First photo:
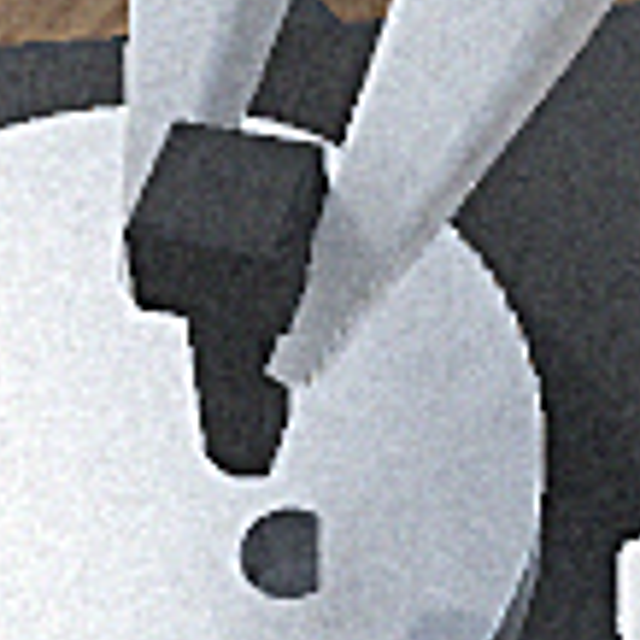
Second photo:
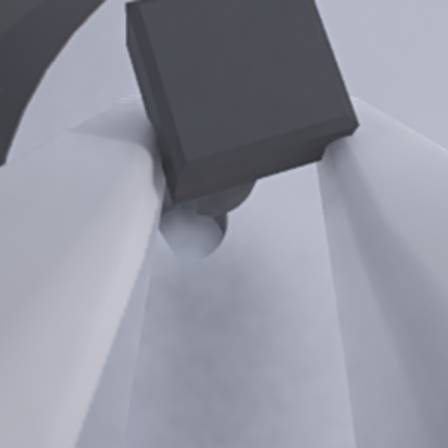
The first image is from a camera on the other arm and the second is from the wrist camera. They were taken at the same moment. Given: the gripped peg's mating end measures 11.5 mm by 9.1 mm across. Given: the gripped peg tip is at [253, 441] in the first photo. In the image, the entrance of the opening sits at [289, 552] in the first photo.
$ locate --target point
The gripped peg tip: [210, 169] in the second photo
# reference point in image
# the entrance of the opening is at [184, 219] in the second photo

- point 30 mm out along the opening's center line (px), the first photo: [266, 431]
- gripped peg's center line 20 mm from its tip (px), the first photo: [241, 327]
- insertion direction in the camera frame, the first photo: [0.08, 0.53, 0.84]
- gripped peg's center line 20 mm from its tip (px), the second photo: [222, 127]
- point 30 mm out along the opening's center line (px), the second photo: [183, 139]
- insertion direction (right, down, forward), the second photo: [-0.06, 0.49, 0.87]
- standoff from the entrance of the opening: 23 mm
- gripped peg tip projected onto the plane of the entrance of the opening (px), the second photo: [207, 227]
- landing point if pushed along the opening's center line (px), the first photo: [272, 533]

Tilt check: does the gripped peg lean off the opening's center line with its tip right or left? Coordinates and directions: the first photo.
left

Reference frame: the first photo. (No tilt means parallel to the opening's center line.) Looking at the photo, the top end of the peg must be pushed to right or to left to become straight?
left

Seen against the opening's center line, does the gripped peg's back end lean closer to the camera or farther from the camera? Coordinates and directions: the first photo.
farther

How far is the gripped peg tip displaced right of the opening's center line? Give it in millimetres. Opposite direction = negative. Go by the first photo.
-2

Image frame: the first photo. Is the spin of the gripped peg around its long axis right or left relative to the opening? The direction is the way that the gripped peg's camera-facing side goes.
left

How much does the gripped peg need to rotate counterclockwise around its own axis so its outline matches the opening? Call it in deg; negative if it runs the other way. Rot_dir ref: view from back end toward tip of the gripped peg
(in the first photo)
+16

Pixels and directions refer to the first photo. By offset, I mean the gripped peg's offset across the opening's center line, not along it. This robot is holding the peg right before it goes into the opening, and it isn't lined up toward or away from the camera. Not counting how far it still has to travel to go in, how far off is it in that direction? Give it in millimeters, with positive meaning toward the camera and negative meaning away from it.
-3 mm

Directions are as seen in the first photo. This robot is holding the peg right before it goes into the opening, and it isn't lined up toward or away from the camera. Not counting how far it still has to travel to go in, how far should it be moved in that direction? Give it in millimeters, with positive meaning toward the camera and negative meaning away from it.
+3 mm
